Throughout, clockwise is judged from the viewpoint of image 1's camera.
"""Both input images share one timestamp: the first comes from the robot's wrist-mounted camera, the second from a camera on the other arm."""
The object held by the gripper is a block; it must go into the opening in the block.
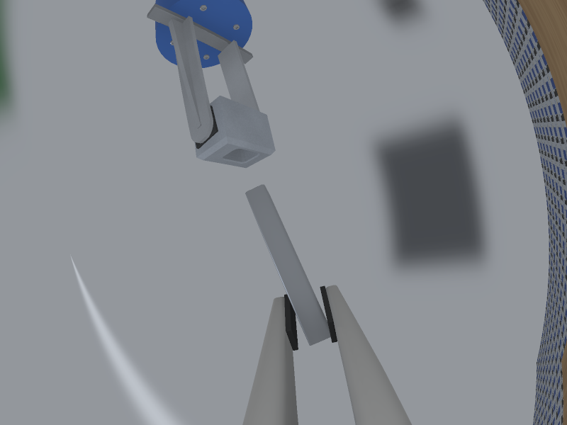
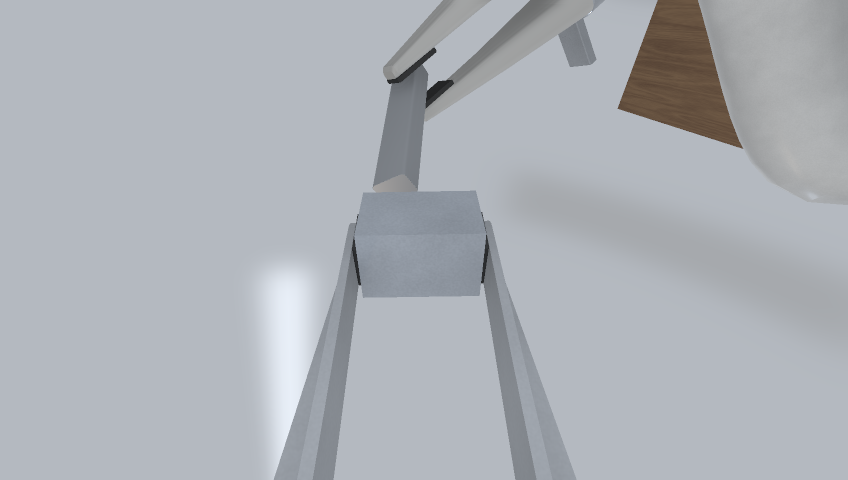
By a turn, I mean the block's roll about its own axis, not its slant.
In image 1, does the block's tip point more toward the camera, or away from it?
Away
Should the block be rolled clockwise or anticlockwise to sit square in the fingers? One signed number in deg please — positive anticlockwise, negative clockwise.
-1
